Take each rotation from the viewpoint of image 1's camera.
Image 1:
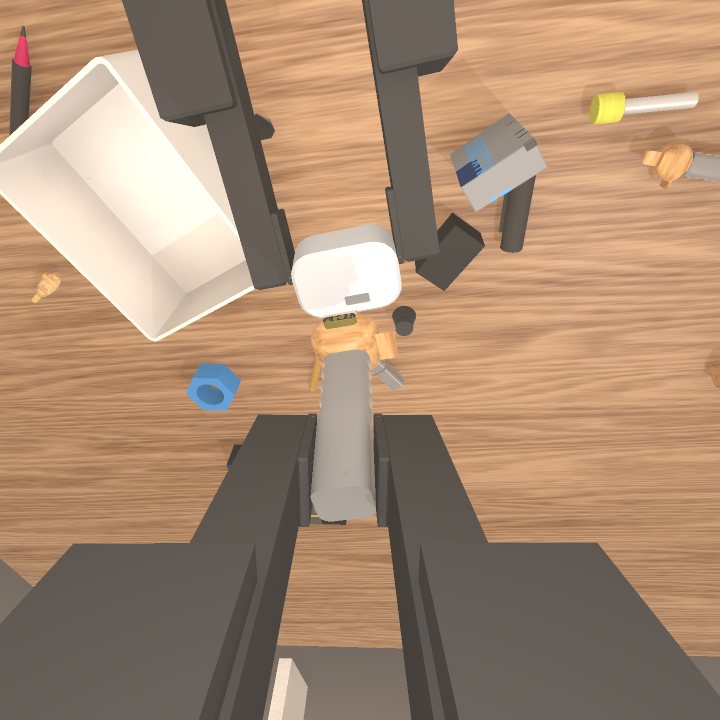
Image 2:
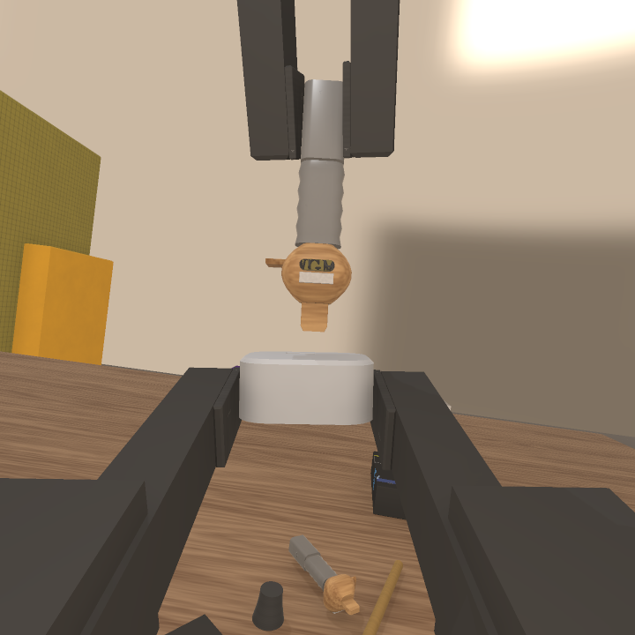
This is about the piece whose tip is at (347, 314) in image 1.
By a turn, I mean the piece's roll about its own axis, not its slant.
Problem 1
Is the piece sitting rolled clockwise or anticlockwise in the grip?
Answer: anticlockwise

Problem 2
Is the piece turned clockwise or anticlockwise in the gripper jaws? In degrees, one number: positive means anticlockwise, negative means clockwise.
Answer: 12
